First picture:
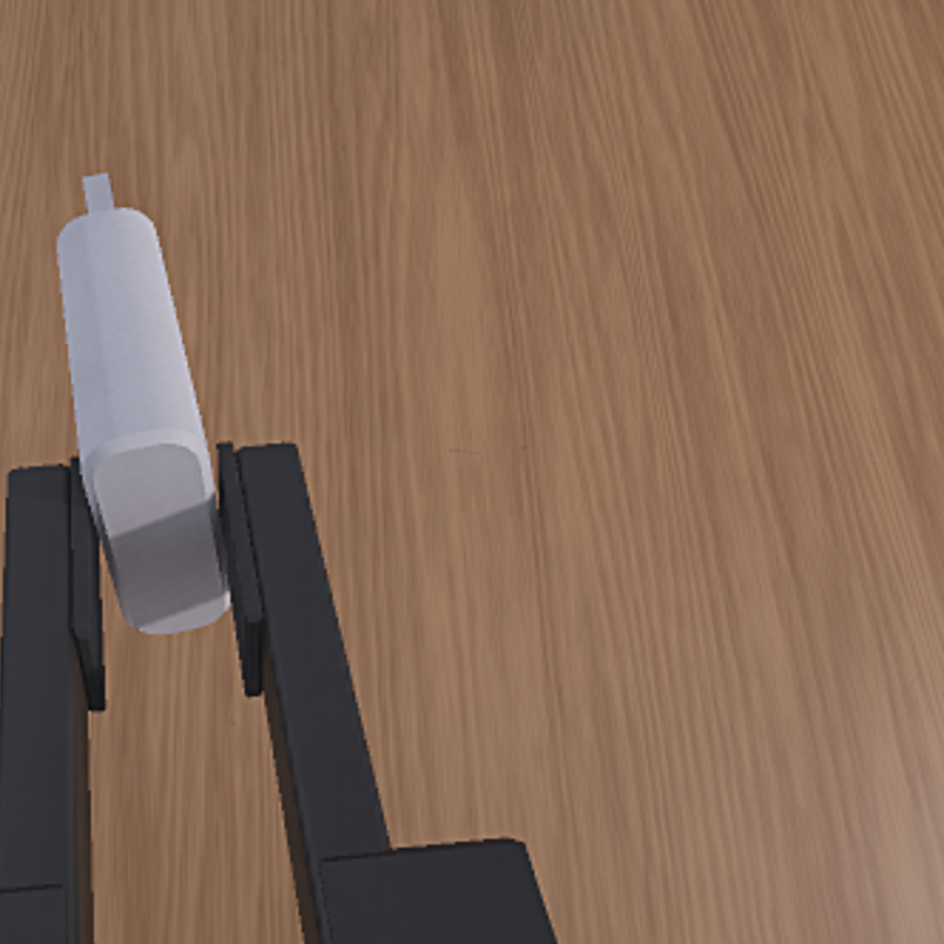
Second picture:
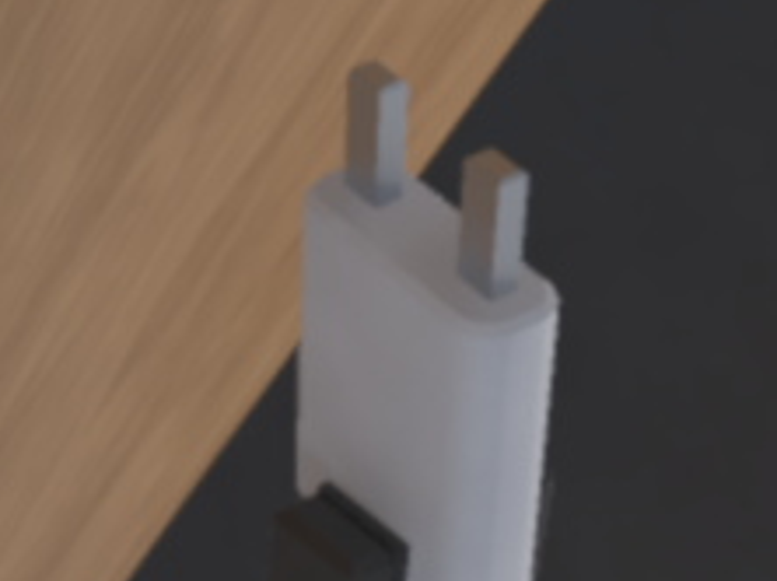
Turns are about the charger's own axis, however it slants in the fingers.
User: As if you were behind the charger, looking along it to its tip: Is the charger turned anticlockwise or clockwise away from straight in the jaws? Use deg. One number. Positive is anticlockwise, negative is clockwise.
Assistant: 5
